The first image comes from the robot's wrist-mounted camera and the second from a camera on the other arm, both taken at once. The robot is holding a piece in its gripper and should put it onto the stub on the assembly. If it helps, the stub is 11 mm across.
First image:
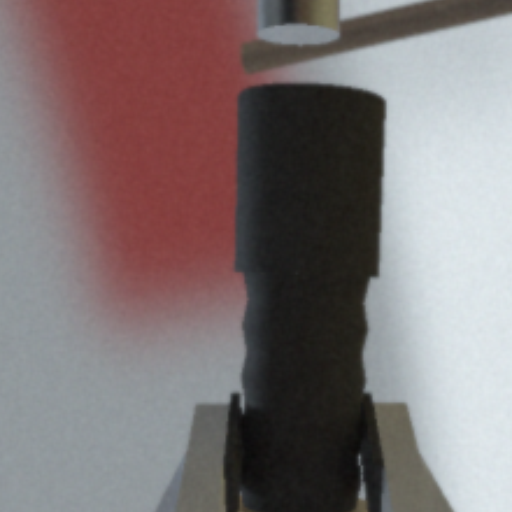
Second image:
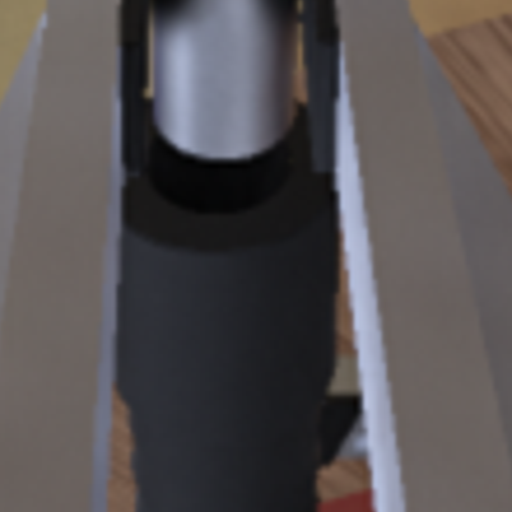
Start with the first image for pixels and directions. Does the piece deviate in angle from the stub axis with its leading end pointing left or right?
Right

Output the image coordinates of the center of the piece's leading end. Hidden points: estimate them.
[312, 97]

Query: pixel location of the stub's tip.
[298, 35]

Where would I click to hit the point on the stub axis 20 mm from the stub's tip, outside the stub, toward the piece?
[299, 187]

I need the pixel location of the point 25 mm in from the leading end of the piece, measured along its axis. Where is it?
[306, 283]

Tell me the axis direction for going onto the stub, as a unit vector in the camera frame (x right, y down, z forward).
[0.00, -0.99, -0.15]

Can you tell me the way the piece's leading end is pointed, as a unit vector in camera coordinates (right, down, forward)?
[0.04, -0.99, -0.13]

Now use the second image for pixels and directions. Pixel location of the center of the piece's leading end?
[218, 161]

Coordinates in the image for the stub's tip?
[224, 106]

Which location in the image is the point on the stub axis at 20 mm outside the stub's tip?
[224, 275]

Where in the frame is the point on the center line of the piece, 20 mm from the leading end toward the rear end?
[222, 325]

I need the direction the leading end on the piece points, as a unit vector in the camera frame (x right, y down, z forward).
[0.00, -0.78, -0.62]

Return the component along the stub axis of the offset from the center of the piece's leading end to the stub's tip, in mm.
8.0

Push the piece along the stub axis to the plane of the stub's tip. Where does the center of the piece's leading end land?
[218, 90]

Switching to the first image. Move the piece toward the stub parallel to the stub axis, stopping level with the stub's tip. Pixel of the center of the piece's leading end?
[312, 35]

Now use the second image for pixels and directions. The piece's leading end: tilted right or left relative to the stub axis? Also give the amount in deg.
1.0° left
